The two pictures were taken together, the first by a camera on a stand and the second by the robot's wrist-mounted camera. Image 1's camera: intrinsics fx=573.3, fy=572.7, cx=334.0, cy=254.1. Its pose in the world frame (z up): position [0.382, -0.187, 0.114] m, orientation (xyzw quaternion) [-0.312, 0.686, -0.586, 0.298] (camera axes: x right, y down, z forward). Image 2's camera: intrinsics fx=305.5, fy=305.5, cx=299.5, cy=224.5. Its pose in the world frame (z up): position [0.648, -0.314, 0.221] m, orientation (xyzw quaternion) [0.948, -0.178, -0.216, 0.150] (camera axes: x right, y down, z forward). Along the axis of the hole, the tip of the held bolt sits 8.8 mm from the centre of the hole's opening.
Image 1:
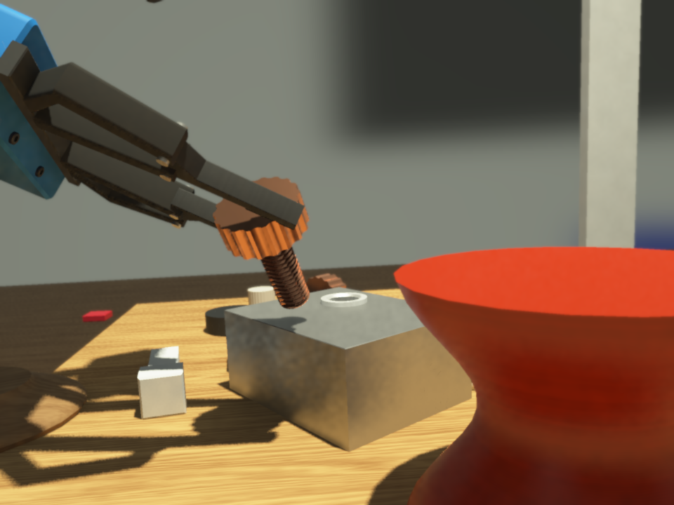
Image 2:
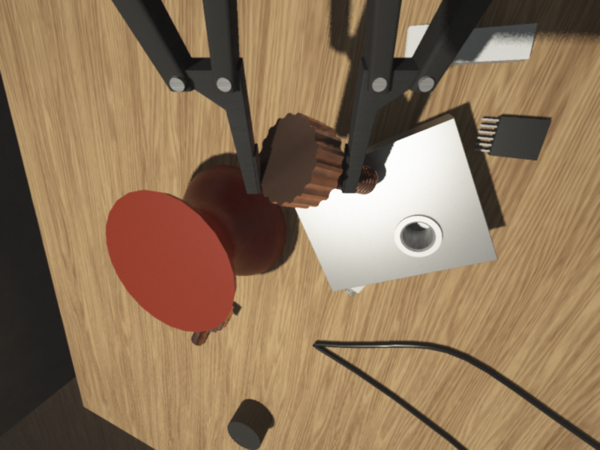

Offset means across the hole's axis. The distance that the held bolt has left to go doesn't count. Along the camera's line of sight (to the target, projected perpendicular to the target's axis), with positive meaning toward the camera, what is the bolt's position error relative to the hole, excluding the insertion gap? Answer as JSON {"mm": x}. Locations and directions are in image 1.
{"mm": 37}

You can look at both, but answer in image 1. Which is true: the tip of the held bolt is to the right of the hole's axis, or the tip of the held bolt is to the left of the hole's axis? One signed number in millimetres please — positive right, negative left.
-26

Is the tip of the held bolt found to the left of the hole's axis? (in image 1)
yes

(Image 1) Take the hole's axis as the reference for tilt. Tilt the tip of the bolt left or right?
Left

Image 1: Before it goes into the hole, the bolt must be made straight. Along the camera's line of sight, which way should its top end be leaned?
Away from the camera

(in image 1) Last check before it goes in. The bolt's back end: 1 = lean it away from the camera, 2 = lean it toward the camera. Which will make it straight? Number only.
1
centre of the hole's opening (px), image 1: [343, 297]
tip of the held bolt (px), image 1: [294, 298]
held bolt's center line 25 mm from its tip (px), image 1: [279, 260]
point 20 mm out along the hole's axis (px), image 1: [342, 261]
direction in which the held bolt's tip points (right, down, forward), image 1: [0.24, 0.74, 0.63]
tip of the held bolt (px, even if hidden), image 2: [365, 181]
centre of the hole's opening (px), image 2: [417, 237]
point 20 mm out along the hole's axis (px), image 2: [416, 252]
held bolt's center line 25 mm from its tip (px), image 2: [336, 173]
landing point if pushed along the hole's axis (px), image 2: [368, 177]
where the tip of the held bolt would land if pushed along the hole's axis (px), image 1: [295, 315]

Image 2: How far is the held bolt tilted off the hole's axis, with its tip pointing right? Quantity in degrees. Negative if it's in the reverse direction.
+30

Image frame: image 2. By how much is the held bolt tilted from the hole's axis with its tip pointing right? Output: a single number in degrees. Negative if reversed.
+30

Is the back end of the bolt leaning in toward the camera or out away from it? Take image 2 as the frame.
toward

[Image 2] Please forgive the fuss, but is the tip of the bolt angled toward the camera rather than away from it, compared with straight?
No
